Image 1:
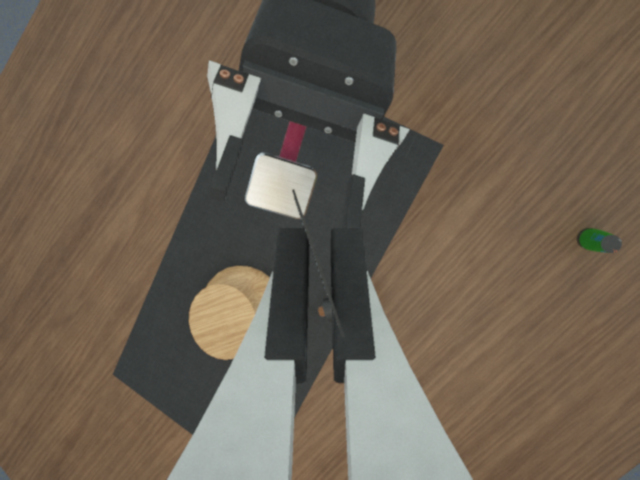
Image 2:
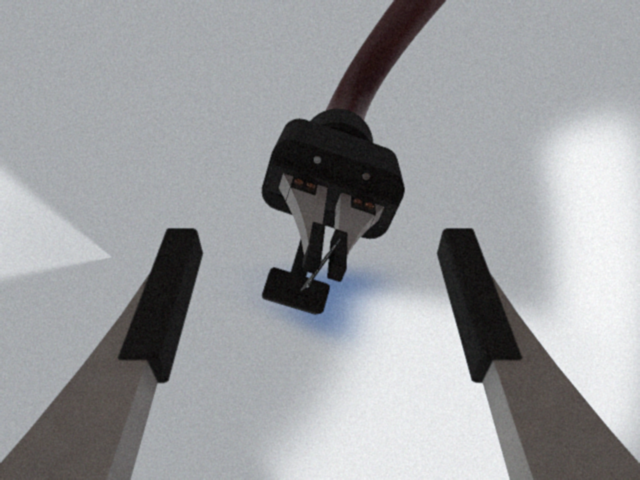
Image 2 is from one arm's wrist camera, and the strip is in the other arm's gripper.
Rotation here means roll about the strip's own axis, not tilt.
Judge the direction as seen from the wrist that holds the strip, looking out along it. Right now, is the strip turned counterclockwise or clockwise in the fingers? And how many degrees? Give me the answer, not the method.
Counterclockwise, 19°
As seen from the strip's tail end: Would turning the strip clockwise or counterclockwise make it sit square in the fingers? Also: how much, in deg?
Clockwise, 19°
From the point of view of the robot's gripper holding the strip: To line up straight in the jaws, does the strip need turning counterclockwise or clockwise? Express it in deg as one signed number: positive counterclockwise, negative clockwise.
-19
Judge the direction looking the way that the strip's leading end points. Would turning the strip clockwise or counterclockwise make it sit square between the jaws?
Clockwise
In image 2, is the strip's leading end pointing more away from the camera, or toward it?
Toward
